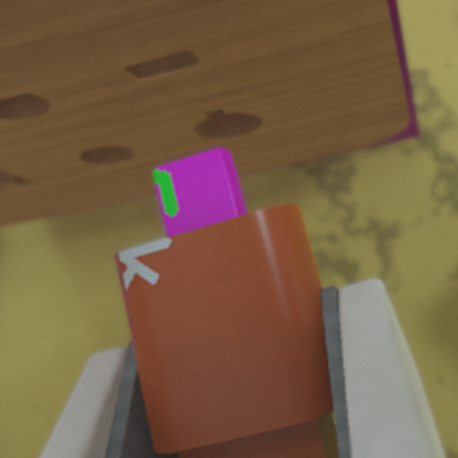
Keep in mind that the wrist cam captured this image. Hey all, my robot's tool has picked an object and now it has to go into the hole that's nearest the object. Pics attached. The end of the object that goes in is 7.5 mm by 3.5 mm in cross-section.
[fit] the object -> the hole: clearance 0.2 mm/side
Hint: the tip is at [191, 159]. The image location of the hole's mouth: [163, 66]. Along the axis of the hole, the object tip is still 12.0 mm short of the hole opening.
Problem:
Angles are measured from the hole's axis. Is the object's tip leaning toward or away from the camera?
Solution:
It's leaning toward the camera.
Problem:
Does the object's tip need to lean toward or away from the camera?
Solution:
It needs to lean away from the camera.
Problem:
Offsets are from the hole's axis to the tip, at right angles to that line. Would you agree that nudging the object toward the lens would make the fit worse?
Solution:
Yes
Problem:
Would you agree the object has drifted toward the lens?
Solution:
Yes
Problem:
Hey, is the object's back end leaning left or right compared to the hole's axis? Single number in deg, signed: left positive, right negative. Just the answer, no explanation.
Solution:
-8.1
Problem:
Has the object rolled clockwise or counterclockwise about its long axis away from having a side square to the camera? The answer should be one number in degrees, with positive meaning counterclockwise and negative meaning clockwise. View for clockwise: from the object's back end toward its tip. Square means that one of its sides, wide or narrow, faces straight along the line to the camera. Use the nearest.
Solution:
18.1
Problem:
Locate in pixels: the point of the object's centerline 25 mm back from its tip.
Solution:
[257, 428]
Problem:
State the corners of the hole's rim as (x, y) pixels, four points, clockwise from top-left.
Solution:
[123, 68], [189, 50], [202, 64], [139, 81]
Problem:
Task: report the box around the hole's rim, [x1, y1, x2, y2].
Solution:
[123, 50, 202, 81]
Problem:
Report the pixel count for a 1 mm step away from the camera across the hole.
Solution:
4.0
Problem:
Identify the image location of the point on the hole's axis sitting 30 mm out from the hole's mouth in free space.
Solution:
[189, 358]
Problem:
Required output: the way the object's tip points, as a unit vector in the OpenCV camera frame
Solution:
[-0.26, -0.93, 0.27]
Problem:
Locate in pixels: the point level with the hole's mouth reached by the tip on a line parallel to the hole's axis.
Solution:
[180, 53]
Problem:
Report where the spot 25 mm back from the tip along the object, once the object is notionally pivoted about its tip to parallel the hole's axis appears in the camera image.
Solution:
[220, 445]
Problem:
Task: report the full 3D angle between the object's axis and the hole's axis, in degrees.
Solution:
11.0 deg
